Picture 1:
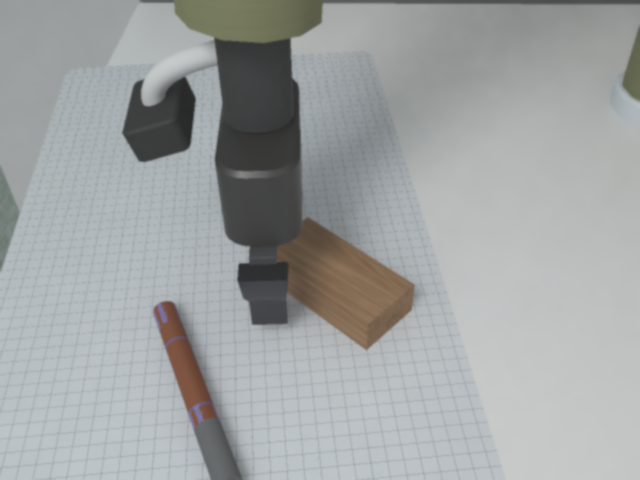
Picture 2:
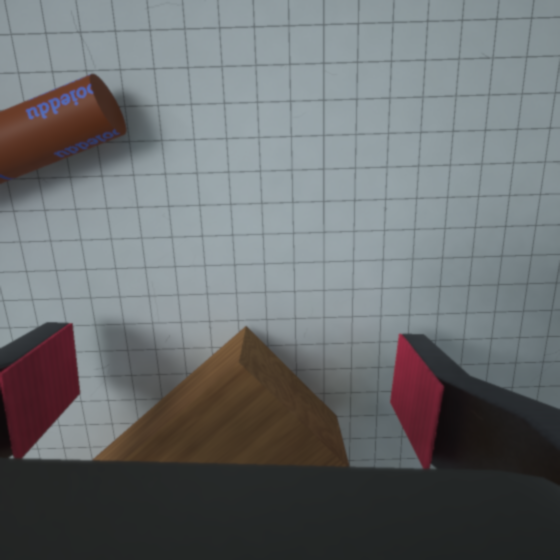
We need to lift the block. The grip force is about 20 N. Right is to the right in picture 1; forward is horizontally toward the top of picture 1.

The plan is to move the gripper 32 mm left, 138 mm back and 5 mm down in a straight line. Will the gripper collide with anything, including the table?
Yes.
